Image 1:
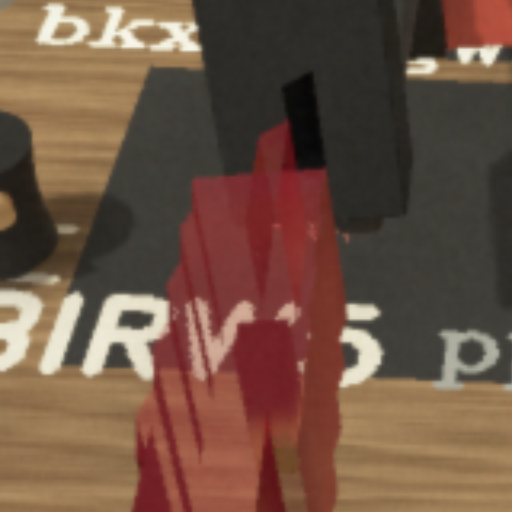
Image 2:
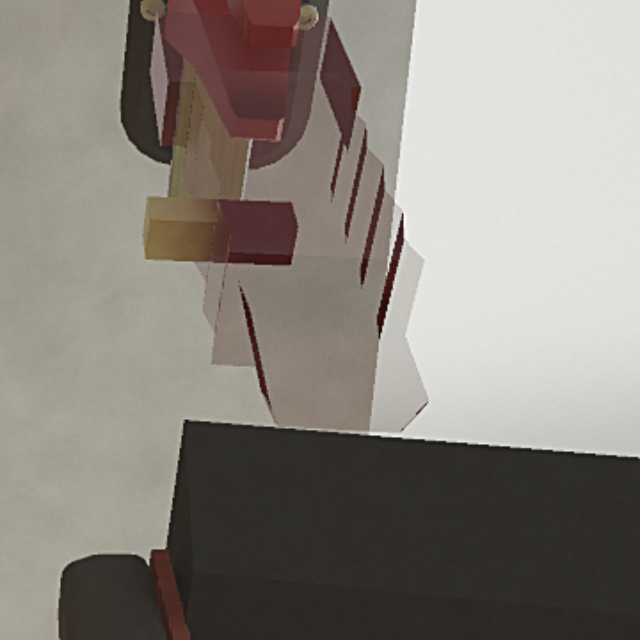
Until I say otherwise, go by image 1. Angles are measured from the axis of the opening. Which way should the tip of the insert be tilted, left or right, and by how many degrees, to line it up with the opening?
Right, 3 degrees
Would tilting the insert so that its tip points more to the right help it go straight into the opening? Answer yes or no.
yes
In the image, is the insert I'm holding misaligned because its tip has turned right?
No
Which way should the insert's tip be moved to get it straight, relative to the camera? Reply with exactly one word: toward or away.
away
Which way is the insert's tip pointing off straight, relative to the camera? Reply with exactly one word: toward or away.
toward
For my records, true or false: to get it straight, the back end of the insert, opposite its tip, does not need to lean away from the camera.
True
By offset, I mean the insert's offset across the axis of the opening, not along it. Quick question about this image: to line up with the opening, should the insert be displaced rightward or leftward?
It should be displaced rightward.
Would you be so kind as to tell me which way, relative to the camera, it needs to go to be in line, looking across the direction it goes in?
Away from the camera
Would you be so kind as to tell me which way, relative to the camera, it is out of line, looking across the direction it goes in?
Toward the camera
